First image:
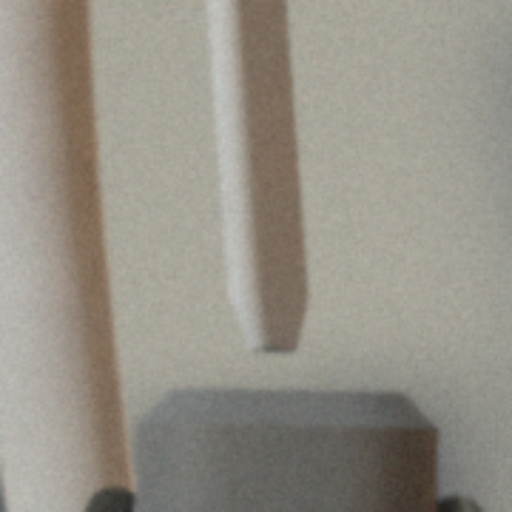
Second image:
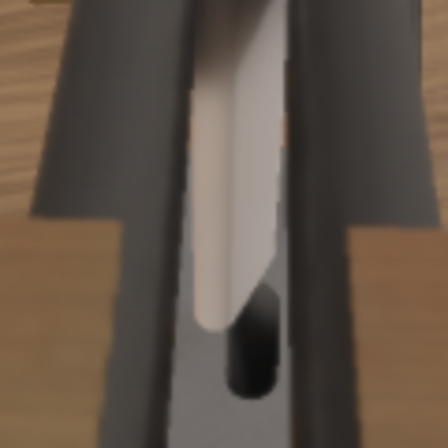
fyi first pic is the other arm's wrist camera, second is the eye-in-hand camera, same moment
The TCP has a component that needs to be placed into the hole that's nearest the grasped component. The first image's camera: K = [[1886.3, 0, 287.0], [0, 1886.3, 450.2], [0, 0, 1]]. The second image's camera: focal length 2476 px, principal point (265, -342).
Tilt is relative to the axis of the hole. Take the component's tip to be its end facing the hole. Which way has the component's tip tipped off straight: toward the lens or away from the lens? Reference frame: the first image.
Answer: Toward the lens, by 4°.
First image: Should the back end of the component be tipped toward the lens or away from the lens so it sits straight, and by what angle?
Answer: Toward the lens, 4°
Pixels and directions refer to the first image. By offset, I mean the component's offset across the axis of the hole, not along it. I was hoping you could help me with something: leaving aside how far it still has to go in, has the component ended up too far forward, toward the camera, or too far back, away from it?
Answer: forward
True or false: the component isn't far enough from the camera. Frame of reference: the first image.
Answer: True
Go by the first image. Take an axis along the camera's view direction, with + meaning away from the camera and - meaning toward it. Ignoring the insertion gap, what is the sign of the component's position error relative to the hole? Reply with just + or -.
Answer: -
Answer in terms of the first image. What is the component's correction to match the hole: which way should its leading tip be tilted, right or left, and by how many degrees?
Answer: Left, 6 degrees
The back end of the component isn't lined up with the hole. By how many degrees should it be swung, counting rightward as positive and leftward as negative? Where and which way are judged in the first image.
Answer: +6°
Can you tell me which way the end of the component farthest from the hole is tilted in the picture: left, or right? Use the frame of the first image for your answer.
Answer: Left
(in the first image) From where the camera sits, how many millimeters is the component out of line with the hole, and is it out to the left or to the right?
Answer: 1 mm, to the right
